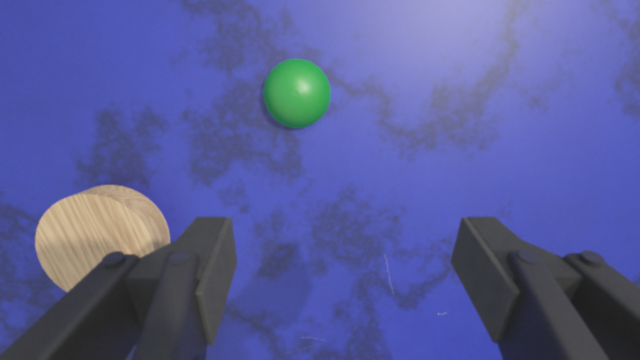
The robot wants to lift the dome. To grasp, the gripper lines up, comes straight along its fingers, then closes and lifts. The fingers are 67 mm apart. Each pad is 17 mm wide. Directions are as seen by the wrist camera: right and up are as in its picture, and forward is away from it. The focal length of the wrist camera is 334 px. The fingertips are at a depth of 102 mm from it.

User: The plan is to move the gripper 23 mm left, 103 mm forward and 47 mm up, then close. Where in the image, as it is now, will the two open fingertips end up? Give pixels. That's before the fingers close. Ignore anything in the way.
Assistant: (239, 133) and (349, 133)

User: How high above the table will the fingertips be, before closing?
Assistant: 6 mm

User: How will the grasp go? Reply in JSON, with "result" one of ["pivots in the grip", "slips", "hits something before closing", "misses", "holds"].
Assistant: {"result": "slips"}

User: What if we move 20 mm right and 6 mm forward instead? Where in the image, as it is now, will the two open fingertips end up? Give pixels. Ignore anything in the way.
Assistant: (303, 236) and (510, 236)

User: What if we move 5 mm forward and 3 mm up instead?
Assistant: (239, 228) and (448, 228)

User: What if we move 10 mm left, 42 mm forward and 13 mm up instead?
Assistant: (237, 192) and (393, 192)

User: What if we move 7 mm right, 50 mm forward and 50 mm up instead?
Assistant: (278, 109) and (425, 110)

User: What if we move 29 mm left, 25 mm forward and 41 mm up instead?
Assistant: (174, 119) and (351, 120)

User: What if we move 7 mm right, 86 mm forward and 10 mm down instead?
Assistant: (285, 230) and (405, 230)
